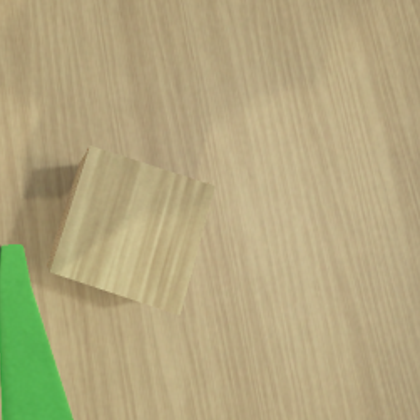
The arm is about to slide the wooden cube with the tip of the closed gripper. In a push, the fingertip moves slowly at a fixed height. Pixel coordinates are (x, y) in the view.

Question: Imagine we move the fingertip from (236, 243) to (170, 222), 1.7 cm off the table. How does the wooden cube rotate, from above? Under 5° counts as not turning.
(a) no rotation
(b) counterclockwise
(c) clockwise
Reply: b
